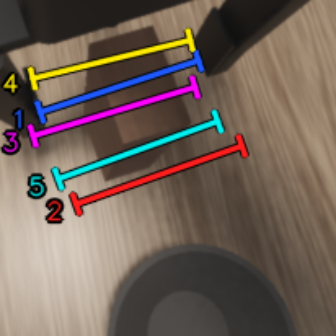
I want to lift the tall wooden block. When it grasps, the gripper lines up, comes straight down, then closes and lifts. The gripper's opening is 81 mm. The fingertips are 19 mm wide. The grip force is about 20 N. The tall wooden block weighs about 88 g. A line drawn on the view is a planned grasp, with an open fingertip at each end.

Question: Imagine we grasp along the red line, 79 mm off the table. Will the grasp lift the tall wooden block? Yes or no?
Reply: No
